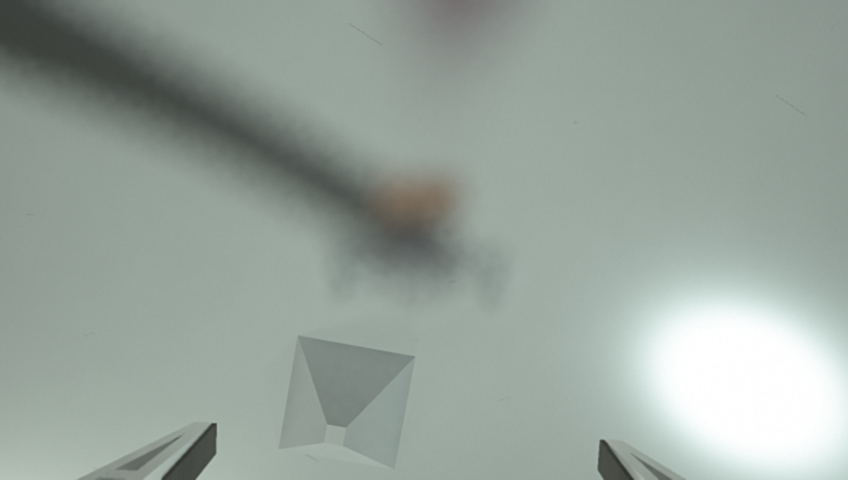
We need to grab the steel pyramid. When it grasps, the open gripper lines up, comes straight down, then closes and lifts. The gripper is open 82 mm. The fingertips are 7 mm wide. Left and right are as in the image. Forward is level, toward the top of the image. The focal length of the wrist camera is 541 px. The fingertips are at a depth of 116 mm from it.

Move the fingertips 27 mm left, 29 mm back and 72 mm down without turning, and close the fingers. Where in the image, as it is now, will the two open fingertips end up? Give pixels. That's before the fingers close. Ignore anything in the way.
(219, 426) and (452, 436)

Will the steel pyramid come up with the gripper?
No.

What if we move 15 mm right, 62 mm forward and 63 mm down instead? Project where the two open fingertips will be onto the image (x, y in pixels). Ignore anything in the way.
(330, 163) and (584, 175)

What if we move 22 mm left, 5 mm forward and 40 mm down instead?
(192, 358) and (477, 370)
